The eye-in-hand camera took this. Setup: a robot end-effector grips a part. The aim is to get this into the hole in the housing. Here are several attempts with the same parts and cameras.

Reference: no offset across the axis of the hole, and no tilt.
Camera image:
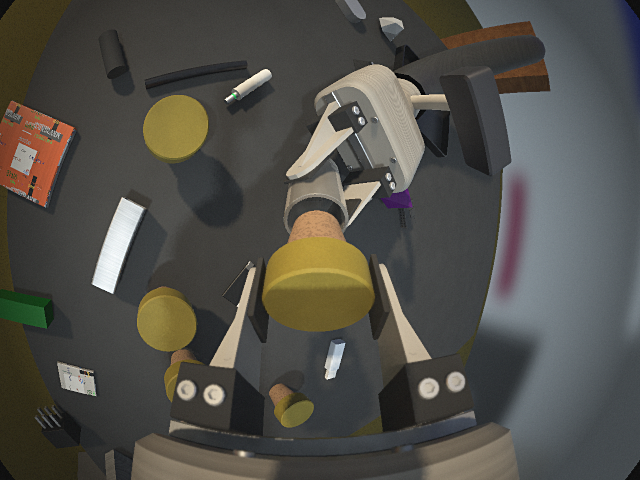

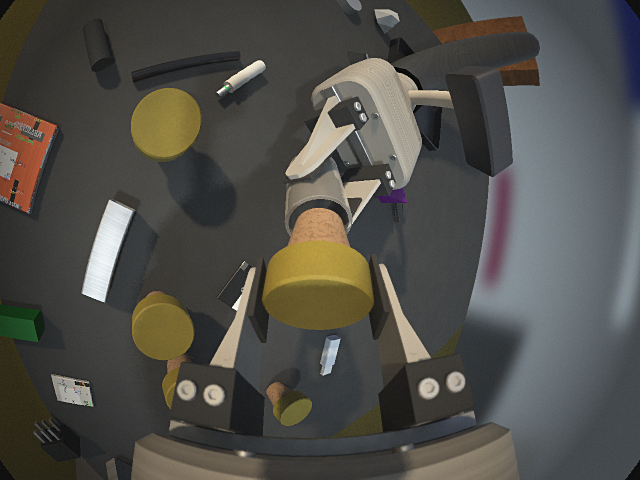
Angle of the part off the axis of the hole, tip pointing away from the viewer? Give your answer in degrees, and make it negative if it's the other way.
-1.8

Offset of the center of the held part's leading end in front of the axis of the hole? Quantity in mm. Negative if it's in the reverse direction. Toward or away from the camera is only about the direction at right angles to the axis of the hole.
0

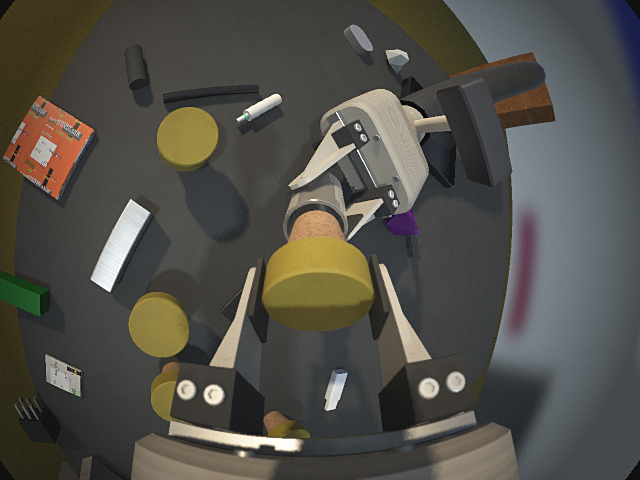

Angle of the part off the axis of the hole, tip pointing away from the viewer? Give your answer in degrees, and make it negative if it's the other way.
-9.2

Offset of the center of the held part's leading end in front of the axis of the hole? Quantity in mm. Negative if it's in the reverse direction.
3

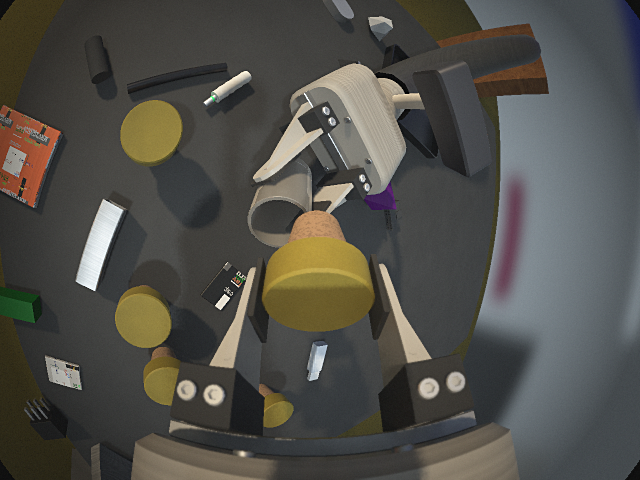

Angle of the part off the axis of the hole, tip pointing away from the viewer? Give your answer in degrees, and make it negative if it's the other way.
0.0

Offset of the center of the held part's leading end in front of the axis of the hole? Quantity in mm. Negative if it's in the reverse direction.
2

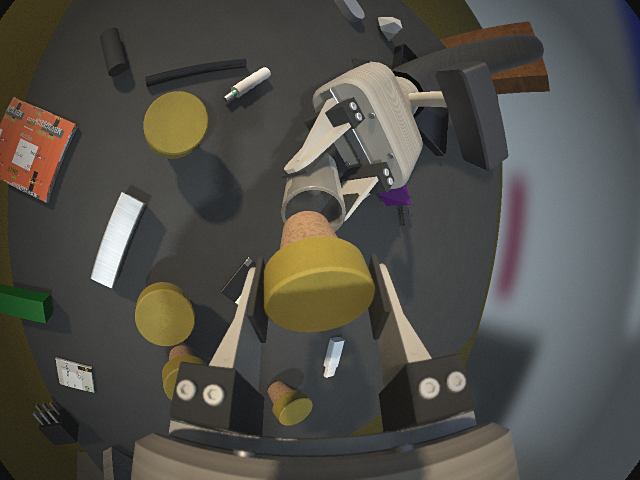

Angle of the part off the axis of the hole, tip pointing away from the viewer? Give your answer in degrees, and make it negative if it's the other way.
0.0

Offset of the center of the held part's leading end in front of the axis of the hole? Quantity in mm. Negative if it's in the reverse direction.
-3
